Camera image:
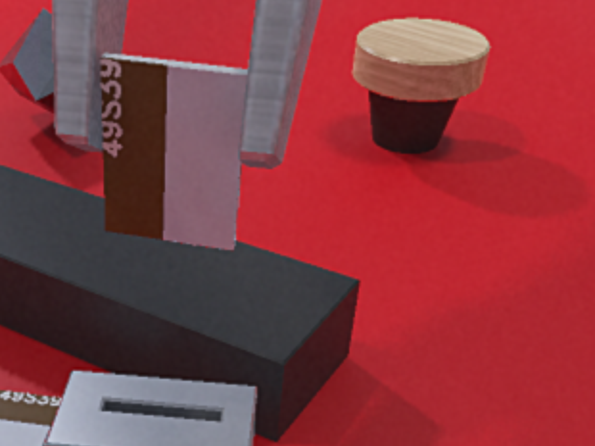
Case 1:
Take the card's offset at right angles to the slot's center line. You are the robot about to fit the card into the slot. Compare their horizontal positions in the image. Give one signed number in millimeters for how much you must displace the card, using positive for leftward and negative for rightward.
+2 mm

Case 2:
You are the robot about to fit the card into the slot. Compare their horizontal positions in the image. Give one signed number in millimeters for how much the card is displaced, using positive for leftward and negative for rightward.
-2 mm

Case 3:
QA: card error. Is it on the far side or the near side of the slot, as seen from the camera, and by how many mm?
Far side, 2 mm

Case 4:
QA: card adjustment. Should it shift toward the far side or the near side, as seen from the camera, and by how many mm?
Near side, 2 mm

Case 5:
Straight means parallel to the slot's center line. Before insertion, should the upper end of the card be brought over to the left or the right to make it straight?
left

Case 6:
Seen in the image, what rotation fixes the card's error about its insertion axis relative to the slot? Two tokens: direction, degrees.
anticlockwise 5.5

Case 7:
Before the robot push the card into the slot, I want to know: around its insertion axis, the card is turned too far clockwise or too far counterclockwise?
Too far clockwise
